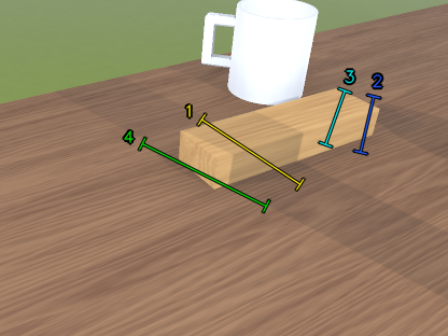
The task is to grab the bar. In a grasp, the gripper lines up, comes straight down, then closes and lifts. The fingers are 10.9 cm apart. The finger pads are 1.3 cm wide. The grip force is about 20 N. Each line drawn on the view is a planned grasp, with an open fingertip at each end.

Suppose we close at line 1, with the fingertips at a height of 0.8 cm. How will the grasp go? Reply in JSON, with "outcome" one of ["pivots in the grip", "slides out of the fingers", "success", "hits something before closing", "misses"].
{"outcome": "success"}
